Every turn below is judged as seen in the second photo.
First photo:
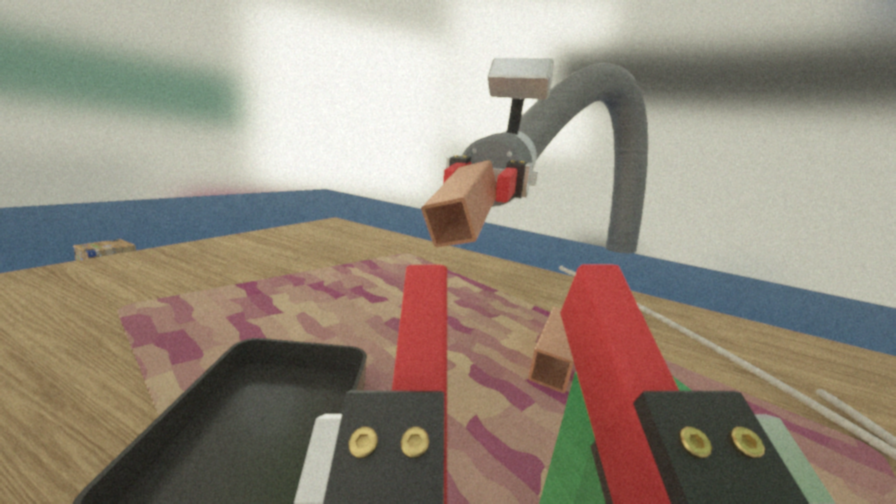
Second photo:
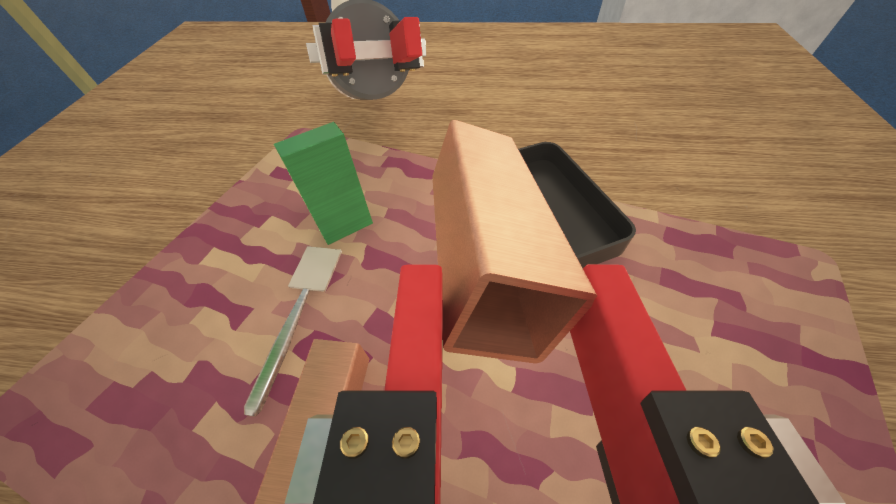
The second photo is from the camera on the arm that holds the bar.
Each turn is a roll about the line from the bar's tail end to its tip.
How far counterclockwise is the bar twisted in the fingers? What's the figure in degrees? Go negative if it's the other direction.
-18
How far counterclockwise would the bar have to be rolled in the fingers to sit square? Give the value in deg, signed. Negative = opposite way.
18
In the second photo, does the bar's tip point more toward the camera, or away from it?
Away
